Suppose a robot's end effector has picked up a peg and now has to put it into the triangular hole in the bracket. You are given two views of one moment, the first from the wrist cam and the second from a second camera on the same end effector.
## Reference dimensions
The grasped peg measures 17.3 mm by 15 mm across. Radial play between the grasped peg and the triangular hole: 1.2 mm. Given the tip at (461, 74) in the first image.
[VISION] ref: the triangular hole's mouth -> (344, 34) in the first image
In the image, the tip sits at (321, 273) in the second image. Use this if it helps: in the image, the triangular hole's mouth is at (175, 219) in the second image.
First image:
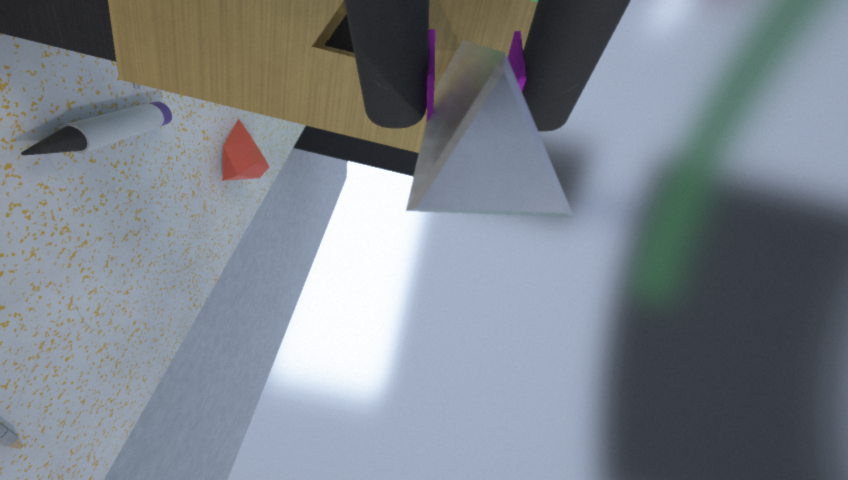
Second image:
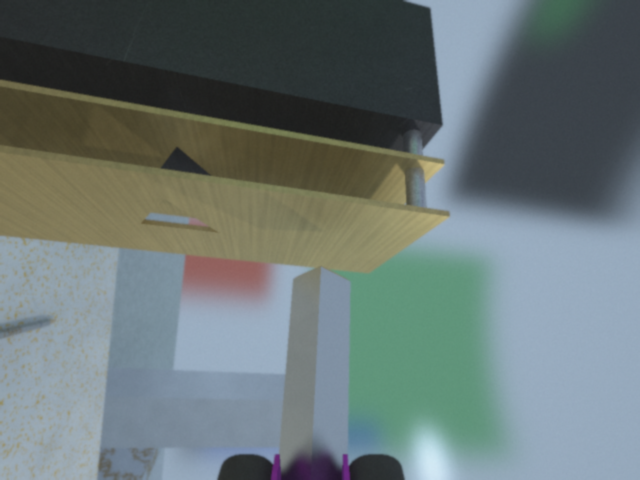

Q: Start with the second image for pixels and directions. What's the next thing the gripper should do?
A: Twist the peg 12 deg clockwise, as seen from its back end. Shift the peg 41 mm left. Then guide it straight in.
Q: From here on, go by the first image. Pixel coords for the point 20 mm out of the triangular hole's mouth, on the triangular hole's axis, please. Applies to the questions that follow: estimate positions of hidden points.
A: (328, 34)
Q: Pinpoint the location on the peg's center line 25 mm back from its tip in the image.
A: (464, 83)
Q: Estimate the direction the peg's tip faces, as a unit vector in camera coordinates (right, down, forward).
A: [0.05, -0.47, 0.88]
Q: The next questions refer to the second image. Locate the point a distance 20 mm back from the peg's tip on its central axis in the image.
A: (318, 347)
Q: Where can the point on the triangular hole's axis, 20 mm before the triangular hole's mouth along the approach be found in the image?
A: (159, 293)
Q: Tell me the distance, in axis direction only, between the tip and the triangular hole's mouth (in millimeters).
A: 10 mm
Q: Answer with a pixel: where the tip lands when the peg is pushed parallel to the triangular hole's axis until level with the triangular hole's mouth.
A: (323, 240)
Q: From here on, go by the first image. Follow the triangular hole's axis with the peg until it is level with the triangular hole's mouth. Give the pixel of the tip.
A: (460, 71)
